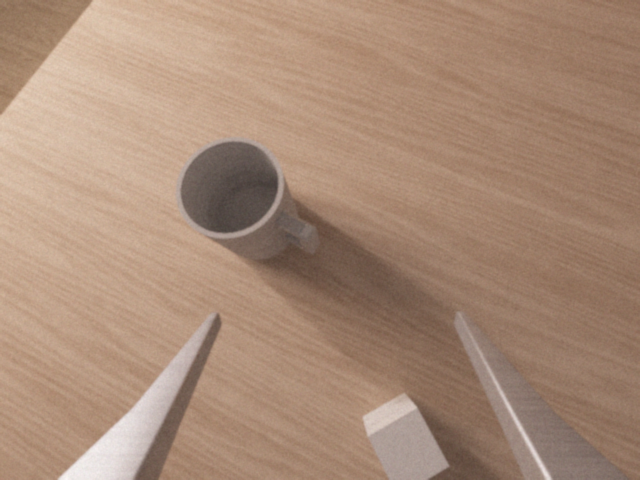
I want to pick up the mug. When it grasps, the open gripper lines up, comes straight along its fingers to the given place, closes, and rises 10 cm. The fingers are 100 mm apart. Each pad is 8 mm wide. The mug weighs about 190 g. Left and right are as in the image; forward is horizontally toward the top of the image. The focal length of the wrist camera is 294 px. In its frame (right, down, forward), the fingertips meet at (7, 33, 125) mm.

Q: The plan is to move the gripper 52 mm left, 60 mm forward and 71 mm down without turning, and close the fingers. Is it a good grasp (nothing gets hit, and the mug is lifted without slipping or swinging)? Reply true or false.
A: false

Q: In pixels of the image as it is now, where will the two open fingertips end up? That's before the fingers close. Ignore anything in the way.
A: (194, 231) and (332, 228)

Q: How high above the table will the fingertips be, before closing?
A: 66 mm

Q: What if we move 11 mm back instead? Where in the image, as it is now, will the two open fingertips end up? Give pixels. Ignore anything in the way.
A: (218, 345) and (458, 345)

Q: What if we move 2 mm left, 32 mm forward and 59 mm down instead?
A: (254, 265) and (409, 263)
